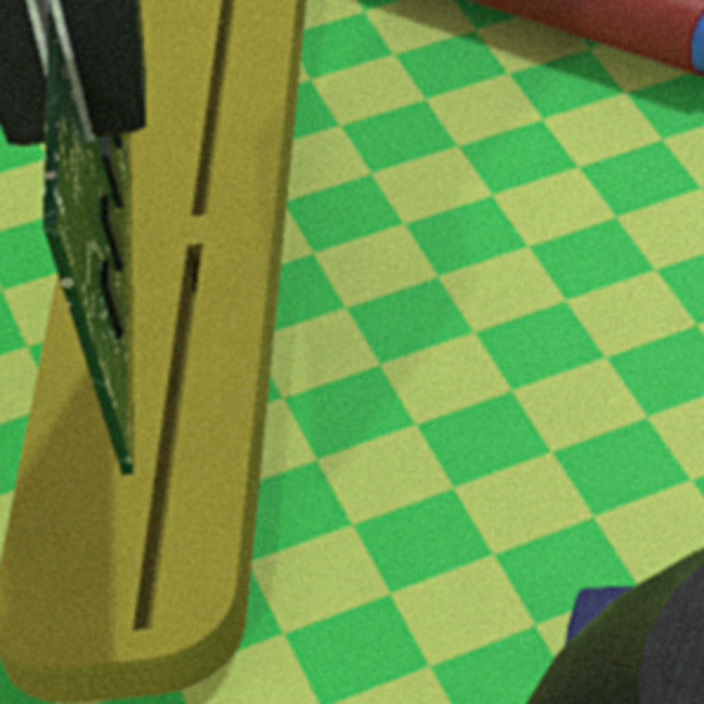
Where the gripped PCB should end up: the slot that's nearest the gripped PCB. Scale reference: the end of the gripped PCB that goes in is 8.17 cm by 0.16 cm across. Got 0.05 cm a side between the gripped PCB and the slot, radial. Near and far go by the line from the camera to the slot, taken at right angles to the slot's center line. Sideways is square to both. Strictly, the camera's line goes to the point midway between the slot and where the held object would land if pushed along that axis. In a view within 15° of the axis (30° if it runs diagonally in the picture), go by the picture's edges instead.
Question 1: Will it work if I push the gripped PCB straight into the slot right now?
No. Roll the gripped PCB 6° clockwise, as seen from its rear end. Then slide it straight in.
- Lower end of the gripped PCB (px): (127, 277)
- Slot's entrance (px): (170, 421)
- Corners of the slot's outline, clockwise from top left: (186, 248), (202, 247), (152, 623), (133, 625)
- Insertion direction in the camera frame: [0.01, 0.71, 0.70]
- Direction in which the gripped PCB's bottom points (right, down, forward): [0.02, 0.72, 0.69]
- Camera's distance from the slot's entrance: 38.0 cm
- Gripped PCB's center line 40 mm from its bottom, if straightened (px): (55, 33)
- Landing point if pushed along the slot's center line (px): (170, 423)
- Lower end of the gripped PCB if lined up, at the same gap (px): (127, 275)
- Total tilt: 1°
